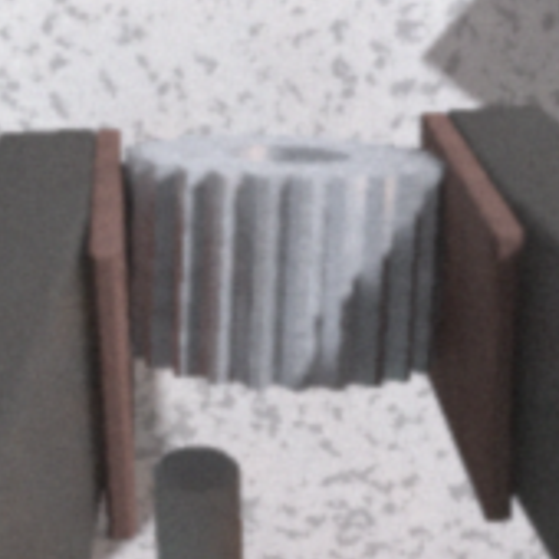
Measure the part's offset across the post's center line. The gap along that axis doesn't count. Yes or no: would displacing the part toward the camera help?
No

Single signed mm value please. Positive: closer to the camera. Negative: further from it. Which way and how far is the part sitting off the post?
3.5

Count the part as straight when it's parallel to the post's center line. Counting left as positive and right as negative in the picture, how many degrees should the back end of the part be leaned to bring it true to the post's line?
4°

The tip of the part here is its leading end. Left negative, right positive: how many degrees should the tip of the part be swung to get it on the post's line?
4°

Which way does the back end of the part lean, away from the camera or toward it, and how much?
Away from the camera, 10 degrees.

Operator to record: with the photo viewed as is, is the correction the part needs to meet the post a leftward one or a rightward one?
Leftward
